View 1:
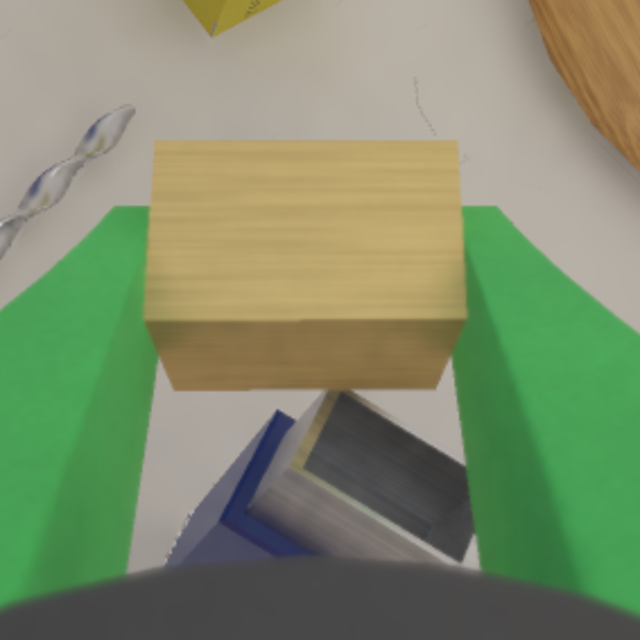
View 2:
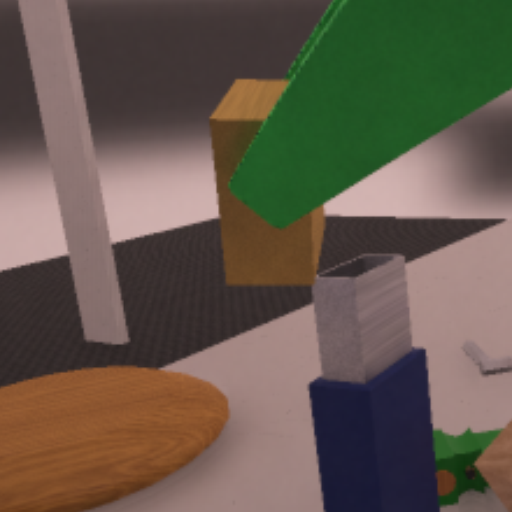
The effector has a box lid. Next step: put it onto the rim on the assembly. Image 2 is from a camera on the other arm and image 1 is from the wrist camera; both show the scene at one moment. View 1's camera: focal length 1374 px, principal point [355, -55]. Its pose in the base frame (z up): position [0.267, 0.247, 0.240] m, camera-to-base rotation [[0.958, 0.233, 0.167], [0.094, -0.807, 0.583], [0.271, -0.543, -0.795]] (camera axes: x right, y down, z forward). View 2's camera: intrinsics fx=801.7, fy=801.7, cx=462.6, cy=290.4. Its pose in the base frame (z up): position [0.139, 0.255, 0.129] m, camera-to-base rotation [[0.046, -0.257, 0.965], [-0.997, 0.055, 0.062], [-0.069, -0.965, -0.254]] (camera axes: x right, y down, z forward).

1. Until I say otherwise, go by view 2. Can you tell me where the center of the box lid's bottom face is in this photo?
[279, 254]
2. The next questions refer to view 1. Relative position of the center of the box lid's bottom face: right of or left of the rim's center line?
left
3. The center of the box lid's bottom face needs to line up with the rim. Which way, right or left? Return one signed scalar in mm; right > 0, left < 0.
12
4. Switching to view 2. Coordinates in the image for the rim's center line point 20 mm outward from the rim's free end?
[349, 175]
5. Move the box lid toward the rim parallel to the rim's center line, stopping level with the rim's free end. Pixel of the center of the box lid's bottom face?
[283, 285]
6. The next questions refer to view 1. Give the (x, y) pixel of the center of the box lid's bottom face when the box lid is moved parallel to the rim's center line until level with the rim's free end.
[291, 332]
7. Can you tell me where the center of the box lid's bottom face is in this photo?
[305, 313]
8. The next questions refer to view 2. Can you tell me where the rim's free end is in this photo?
[359, 266]
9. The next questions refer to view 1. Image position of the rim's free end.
[400, 475]
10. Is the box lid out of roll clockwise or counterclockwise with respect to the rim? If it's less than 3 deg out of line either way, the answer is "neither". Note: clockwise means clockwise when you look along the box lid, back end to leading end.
counterclockwise
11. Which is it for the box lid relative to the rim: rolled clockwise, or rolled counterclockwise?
counterclockwise
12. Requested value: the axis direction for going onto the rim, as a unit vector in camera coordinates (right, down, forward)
[-0.27, 0.54, 0.79]
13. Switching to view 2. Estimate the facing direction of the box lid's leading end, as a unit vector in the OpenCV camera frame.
[-0.05, 0.88, 0.47]
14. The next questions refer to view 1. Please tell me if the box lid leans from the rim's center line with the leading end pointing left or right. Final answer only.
right
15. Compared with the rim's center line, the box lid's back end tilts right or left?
left
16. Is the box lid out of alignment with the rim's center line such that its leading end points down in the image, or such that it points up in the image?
up
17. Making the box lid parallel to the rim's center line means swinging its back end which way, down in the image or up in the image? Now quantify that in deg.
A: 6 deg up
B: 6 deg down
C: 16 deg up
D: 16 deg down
A
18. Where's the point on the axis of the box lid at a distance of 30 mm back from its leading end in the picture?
[306, 232]
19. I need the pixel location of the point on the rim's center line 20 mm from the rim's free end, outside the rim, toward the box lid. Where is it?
[461, 427]
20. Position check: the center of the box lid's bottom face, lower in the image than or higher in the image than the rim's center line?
higher
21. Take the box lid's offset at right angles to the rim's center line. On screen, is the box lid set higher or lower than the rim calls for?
higher
